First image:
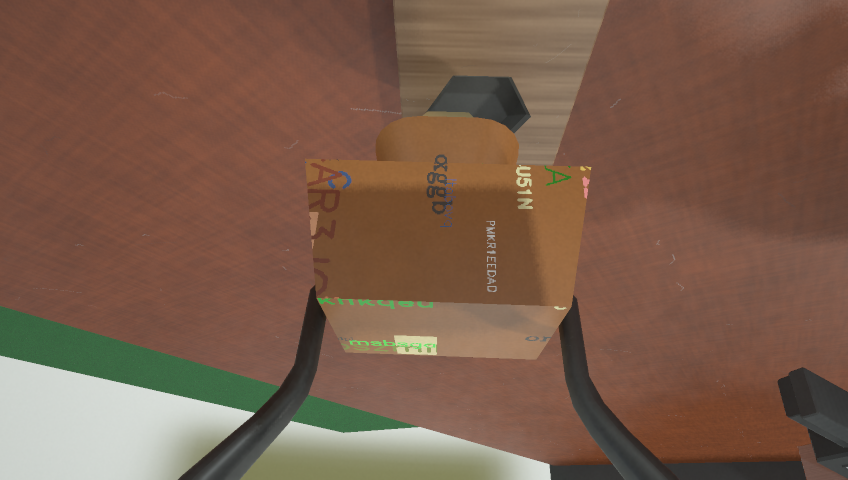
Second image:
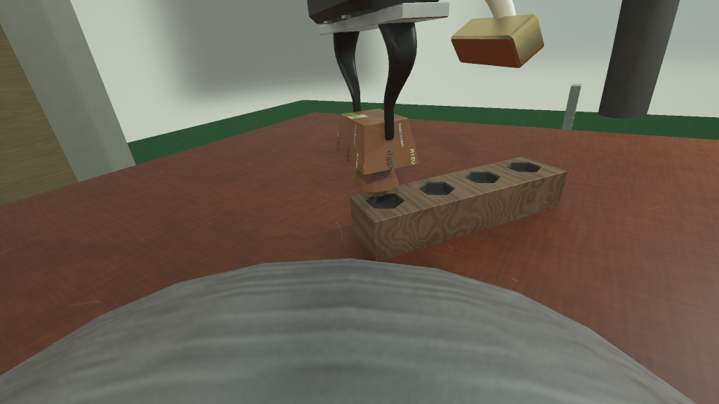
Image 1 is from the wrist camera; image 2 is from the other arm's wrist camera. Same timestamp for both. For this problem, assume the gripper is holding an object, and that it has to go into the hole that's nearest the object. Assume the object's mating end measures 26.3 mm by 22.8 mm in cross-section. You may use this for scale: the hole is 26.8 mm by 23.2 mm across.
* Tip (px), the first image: [447, 137]
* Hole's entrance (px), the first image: [477, 115]
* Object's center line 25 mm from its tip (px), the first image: [445, 211]
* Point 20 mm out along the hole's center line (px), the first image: [479, 170]
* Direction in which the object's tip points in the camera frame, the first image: [0.04, -0.84, 0.54]
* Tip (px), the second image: [375, 191]
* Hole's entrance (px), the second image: [385, 200]
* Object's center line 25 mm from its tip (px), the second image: [374, 159]
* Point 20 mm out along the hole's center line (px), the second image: [384, 175]
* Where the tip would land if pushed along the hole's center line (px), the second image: [376, 197]
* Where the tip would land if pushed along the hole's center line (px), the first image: [447, 124]
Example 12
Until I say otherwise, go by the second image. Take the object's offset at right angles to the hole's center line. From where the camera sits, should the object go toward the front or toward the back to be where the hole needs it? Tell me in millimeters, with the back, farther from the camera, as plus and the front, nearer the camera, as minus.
-6 mm
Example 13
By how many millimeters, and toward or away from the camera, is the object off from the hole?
6 mm away from the camera.
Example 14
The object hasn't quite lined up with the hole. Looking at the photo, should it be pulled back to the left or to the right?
It should be pulled back to the right.
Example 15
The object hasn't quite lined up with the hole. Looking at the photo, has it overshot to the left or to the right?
It has overshot to the left.
